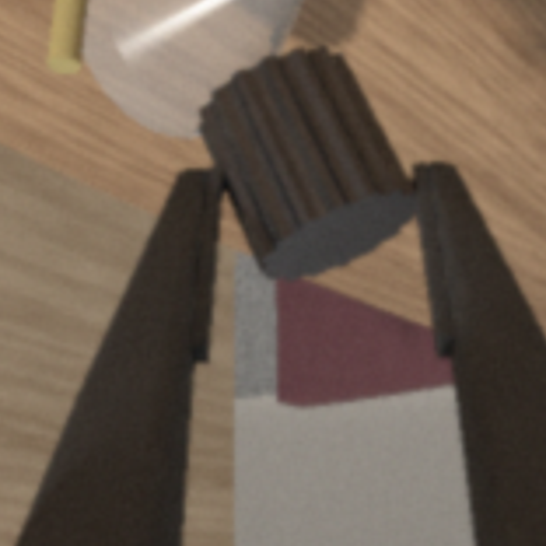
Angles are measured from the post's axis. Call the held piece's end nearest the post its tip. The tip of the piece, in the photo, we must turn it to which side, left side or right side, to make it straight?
right

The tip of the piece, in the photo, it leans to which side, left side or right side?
left

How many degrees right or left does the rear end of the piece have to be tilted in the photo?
21.6° left.

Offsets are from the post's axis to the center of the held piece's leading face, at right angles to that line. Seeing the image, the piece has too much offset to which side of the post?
The right

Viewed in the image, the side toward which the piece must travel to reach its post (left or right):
Left

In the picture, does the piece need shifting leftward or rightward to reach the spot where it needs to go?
It needs shifting leftward.

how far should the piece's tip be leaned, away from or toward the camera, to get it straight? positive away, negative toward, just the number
-5.5°

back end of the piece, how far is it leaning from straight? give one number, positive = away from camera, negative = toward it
-5.5°

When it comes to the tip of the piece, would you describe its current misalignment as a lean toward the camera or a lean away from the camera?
Away
